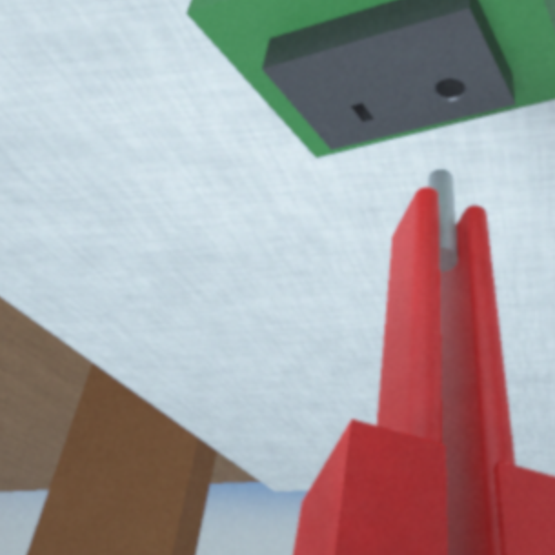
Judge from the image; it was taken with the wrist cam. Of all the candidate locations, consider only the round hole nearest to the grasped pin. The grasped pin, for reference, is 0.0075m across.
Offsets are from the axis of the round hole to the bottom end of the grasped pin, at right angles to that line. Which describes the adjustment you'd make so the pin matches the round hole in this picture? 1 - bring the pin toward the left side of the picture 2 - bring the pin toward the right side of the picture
2
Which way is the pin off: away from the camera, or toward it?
away
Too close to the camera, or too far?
Too far.
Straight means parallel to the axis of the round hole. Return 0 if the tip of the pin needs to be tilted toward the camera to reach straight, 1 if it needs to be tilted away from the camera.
0
